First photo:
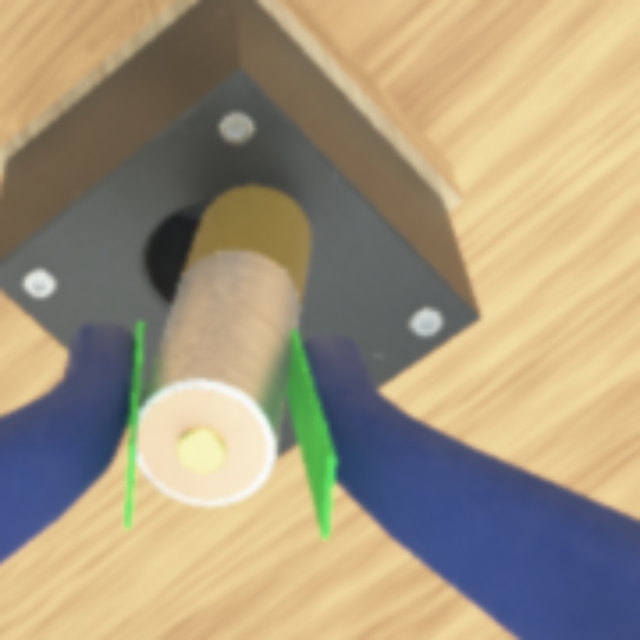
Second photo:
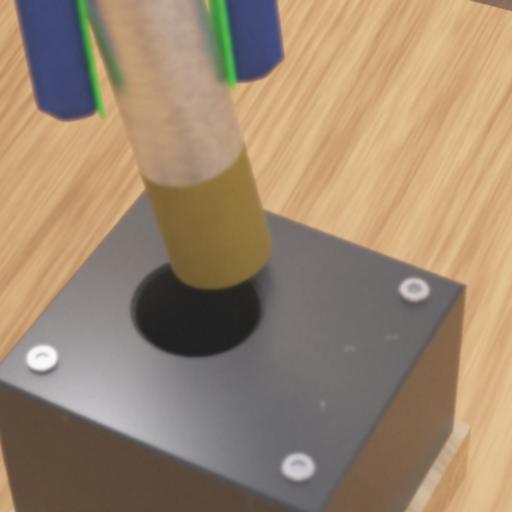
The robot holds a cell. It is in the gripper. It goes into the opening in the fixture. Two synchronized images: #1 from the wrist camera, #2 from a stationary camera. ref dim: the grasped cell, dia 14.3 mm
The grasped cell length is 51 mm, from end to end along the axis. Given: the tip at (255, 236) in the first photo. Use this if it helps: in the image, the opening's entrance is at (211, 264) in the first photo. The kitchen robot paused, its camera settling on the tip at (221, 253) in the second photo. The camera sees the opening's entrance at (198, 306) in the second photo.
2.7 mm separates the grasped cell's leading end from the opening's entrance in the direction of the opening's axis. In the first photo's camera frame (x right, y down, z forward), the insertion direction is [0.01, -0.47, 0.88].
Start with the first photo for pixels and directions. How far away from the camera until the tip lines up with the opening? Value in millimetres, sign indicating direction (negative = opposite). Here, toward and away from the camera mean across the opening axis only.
5
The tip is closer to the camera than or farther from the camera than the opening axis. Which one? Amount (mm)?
closer, 5 mm
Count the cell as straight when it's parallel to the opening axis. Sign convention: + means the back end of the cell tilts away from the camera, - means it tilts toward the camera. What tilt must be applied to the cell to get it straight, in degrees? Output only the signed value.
+6.2
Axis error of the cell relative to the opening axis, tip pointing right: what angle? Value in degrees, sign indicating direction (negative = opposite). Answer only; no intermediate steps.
8.3
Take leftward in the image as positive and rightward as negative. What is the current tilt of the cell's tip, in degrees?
-8.3°
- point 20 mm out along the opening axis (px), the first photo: (215, 350)
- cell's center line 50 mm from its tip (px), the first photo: (202, 446)
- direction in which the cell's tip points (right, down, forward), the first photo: [0.16, -0.38, 0.91]
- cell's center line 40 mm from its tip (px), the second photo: (151, 24)
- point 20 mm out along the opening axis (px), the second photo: (190, 202)
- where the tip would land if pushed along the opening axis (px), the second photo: (222, 266)
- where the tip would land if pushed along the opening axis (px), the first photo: (254, 226)
